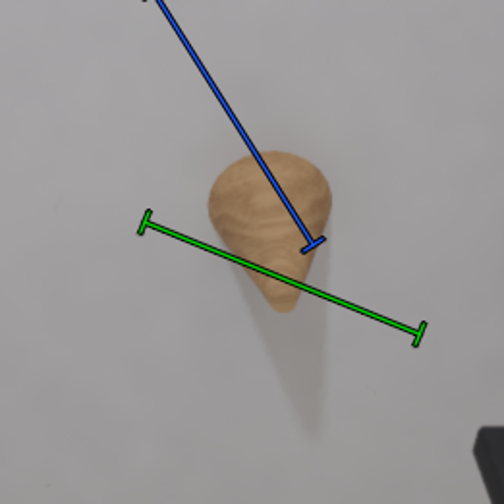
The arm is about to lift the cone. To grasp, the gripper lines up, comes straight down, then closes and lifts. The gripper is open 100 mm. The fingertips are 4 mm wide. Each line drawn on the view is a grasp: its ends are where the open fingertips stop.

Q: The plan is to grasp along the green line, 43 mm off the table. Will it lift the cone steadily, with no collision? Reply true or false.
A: true
